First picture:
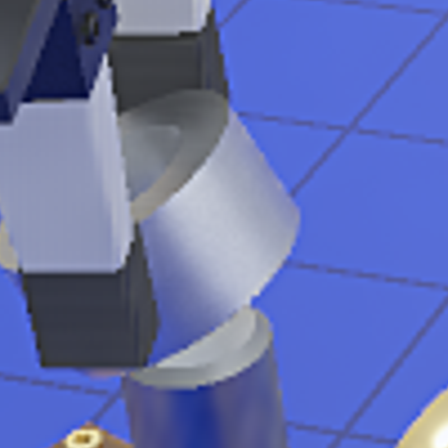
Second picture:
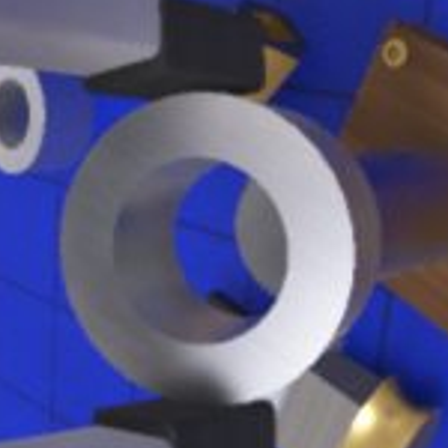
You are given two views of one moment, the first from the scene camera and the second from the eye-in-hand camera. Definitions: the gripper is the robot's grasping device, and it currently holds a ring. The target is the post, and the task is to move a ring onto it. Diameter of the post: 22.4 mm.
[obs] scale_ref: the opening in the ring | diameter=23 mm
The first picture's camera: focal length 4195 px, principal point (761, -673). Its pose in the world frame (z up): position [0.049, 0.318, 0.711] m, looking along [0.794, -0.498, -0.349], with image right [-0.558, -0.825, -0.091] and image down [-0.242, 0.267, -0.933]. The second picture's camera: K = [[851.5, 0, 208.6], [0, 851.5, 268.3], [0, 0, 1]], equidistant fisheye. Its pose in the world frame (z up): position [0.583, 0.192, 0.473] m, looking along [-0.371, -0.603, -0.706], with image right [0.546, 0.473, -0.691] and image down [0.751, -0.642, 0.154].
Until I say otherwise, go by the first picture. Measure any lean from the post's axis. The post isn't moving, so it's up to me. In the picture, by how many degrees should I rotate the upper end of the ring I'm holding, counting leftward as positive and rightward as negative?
-23°
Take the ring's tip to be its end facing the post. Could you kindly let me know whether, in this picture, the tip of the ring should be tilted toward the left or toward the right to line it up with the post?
The tip should be tilted toward the left.
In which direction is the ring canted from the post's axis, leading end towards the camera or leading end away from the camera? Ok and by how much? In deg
towards, 6 deg
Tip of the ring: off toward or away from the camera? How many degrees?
Toward, 6°
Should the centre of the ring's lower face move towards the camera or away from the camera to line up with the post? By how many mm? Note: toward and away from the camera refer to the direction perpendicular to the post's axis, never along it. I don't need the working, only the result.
0.0 mm
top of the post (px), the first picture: (192, 330)
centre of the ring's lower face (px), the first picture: (183, 284)
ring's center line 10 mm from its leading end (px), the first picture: (147, 231)
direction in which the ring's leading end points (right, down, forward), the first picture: [0.48, 0.83, 0.29]
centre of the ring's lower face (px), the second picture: (248, 238)
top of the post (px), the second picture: (281, 232)
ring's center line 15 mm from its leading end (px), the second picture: (211, 248)
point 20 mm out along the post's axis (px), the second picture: (186, 250)
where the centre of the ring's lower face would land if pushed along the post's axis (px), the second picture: (281, 232)
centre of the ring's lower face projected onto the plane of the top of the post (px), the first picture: (191, 330)
